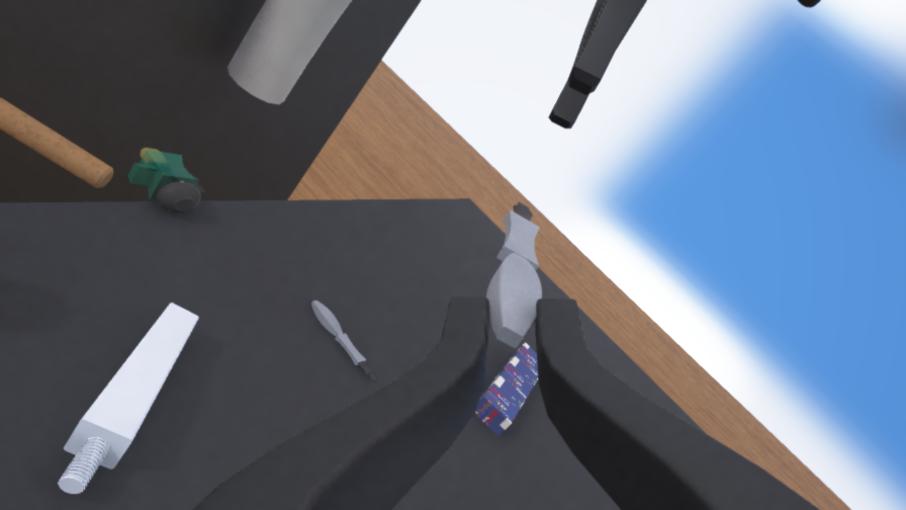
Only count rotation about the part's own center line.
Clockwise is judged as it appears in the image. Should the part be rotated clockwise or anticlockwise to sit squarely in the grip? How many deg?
30.3° anticlockwise
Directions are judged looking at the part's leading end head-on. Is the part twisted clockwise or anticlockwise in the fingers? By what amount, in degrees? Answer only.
30.3° anticlockwise
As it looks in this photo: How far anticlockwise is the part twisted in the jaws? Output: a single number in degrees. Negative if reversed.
-30.3
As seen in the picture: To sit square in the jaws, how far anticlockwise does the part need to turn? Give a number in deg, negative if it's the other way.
30.3
